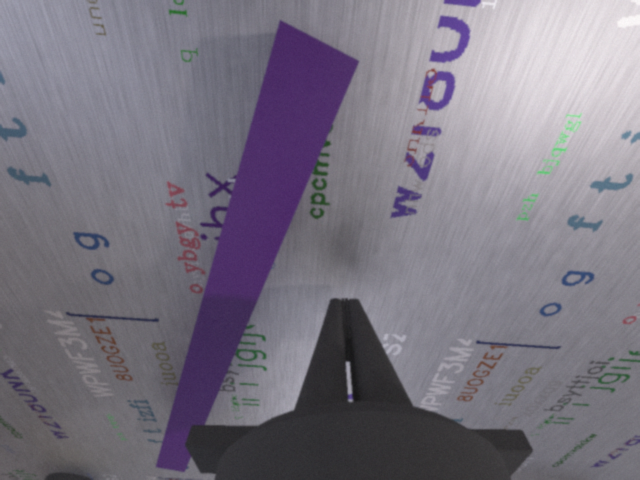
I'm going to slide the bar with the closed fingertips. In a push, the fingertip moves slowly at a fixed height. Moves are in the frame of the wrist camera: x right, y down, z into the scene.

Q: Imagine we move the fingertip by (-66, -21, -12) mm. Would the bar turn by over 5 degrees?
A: Yes
